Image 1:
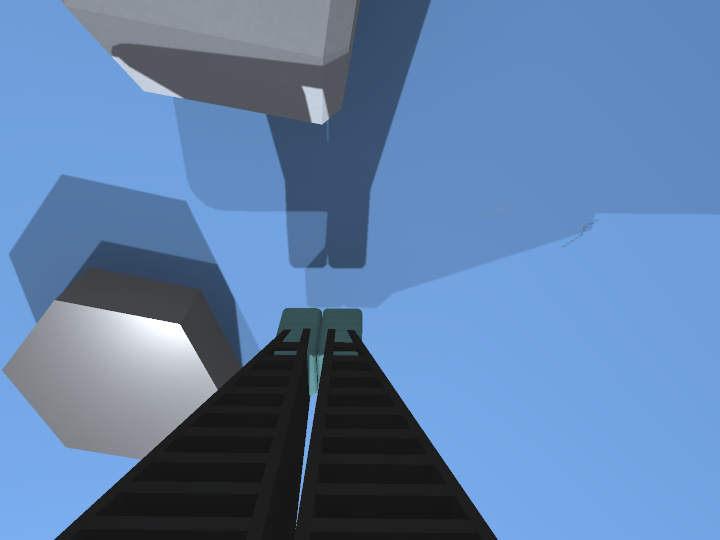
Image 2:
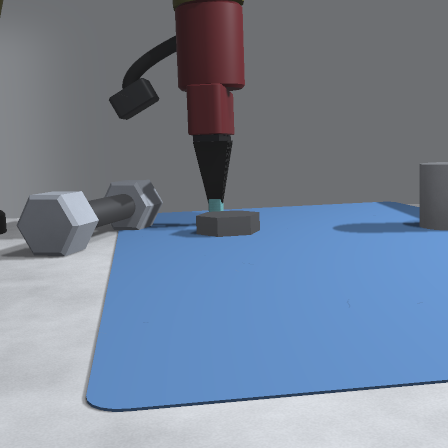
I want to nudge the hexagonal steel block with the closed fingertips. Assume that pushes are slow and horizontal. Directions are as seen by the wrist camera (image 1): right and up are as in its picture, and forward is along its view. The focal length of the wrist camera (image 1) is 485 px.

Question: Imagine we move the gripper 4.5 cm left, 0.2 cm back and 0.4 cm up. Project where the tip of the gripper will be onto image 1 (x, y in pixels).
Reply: (144, 311)

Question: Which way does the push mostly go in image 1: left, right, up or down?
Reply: left

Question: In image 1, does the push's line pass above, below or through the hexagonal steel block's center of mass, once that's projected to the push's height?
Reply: Above it

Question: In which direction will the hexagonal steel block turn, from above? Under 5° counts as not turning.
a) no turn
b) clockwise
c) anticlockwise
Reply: c
